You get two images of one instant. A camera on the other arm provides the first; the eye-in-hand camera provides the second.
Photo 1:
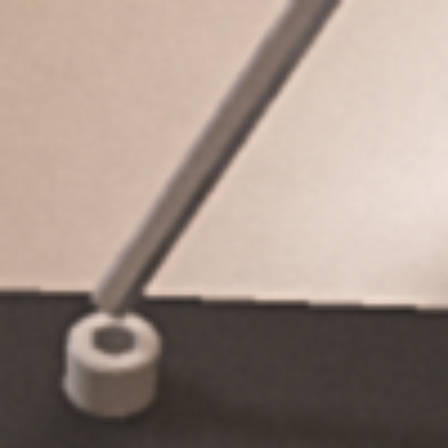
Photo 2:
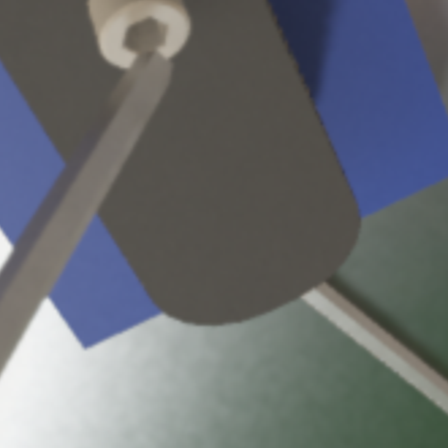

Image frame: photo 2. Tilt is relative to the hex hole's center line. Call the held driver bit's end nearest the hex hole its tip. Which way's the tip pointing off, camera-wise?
Away from the camera.

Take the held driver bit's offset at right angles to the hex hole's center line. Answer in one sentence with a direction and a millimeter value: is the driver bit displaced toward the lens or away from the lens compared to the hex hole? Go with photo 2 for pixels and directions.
It is displaced 1.1 mm away from the lens.

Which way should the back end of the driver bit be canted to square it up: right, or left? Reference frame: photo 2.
It should be canted right.
